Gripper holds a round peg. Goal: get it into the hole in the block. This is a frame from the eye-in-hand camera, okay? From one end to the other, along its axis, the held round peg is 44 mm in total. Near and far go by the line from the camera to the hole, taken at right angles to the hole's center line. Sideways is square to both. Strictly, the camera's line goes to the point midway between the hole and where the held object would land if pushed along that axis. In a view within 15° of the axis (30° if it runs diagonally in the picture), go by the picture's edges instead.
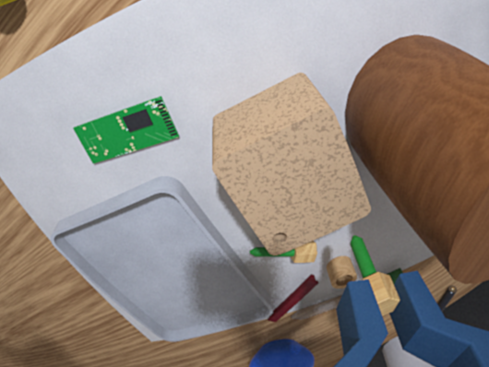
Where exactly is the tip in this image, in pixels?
(354, 236)
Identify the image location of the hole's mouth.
(279, 238)
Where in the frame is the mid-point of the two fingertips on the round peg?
(377, 291)
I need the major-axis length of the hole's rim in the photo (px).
15
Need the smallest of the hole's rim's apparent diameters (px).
10
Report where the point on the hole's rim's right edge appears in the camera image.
(286, 235)
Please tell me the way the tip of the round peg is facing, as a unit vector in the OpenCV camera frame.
[0.03, -0.39, 0.92]
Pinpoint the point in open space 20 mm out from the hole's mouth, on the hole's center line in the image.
(286, 268)
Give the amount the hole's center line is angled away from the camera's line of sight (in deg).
46
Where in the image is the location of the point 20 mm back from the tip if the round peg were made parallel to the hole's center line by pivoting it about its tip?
(366, 266)
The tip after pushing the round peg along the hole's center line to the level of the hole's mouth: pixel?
(350, 229)
